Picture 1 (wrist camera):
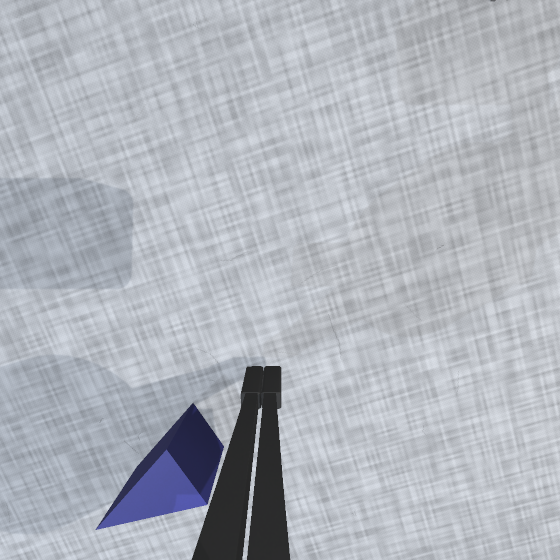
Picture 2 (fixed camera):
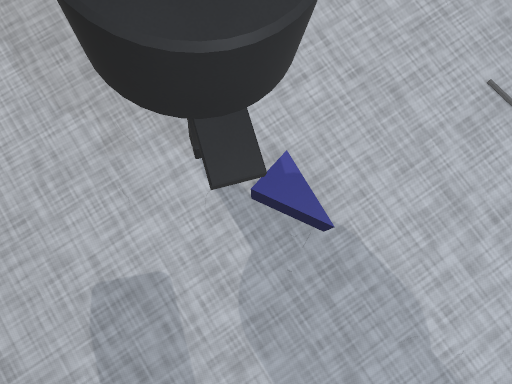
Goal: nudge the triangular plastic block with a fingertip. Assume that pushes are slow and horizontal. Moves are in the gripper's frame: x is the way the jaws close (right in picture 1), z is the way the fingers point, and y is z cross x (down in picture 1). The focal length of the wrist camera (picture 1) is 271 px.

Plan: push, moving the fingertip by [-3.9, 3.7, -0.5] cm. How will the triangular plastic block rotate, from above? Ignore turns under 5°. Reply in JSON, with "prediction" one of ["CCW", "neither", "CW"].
{"prediction": "neither"}
